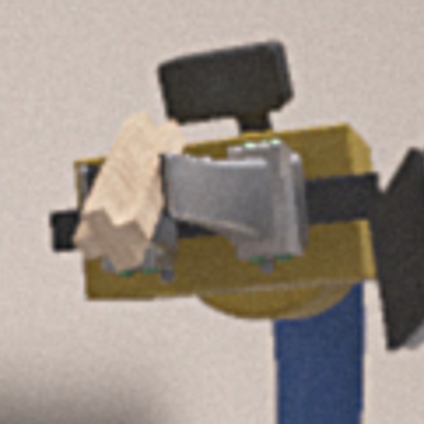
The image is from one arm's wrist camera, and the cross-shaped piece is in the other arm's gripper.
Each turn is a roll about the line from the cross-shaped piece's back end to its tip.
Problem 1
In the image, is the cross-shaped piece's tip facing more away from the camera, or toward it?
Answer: Toward
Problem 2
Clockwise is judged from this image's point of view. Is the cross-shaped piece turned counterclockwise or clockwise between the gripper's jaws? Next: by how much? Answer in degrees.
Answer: 12° counterclockwise
